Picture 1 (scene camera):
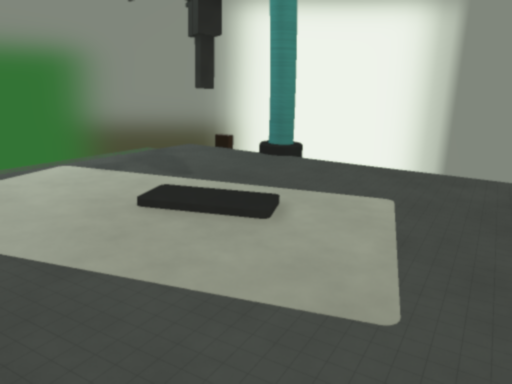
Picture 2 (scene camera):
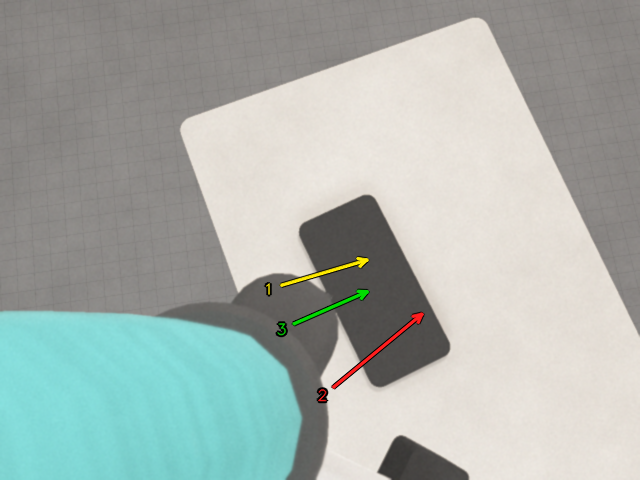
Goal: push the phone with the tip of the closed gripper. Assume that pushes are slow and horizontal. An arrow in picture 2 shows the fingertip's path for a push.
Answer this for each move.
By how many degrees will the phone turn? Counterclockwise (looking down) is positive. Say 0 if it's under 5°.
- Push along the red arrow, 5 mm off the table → 44
